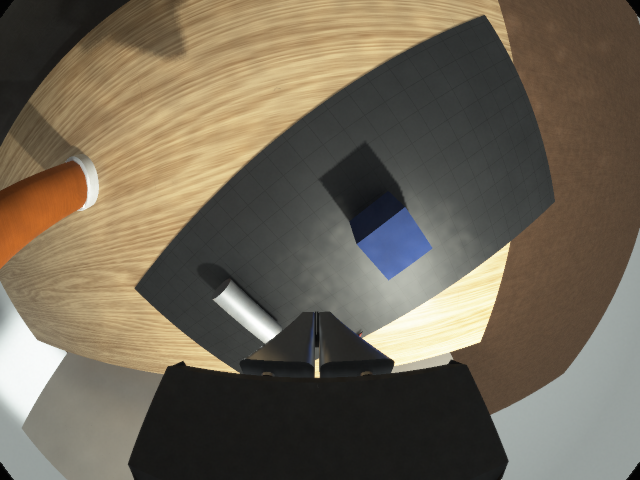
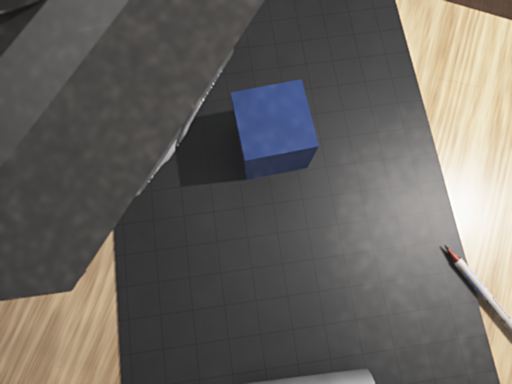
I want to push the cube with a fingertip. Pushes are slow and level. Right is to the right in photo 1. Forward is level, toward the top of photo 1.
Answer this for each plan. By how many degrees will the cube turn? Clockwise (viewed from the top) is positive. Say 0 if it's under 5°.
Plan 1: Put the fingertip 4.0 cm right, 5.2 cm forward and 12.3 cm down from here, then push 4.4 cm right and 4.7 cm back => 26
